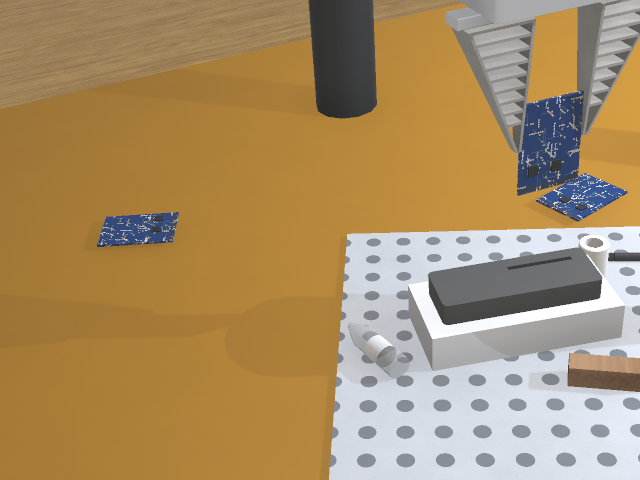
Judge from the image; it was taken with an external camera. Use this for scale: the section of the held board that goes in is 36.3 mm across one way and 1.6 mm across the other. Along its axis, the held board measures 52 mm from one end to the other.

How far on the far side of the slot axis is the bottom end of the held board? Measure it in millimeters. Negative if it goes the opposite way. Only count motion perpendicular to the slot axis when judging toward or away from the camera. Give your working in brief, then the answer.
Bottom at (547, 187), slot at (539, 263)
Gap along the axis ≈ 52.4 mm
Pushed straight in, it lands at (542, 267)
Its miss has a component of 4.4 px to the near side
Scale that way ≈ 1.02 px/mm
Offset = 4.4 / 1.02 = 4.3 mm
So: -4.3
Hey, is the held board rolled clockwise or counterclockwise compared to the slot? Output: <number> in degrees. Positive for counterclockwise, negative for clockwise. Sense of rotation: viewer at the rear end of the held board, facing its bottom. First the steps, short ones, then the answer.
Across its bottom, its midline runs from (517, 195) to (576, 179)
Matched to the slot, that would run from (514, 192) to (580, 182)
So it's rolled about 11° counterclockwise
So: 11
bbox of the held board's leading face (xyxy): [516, 178, 577, 196]
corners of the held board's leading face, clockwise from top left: (516, 194), (576, 178), (577, 179), (518, 196)
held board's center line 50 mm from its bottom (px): (551, 101)
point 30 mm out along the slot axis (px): (542, 218)
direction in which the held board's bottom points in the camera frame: [0.08, 0.84, 0.53]
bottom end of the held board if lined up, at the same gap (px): (544, 183)
